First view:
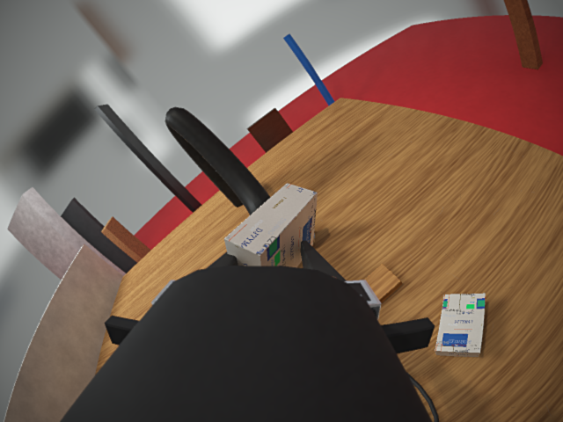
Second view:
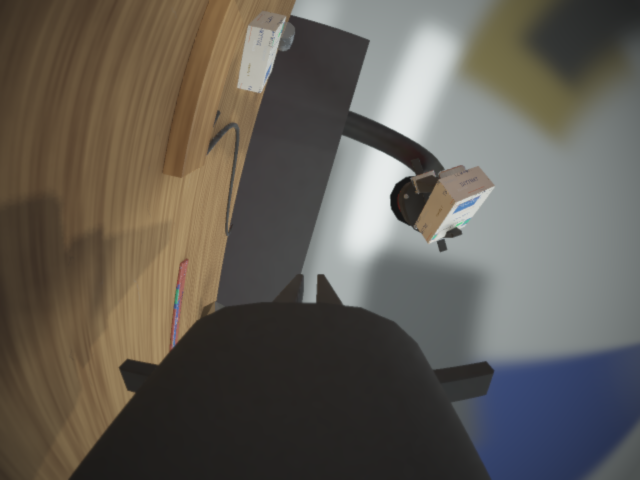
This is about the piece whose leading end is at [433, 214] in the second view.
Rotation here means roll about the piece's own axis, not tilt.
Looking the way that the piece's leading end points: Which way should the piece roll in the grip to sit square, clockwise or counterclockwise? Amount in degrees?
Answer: counterclockwise, 32 degrees
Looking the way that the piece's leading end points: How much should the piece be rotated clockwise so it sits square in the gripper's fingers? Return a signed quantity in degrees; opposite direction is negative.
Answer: -32
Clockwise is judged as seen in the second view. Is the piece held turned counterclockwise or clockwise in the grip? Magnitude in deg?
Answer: counterclockwise, 32 degrees
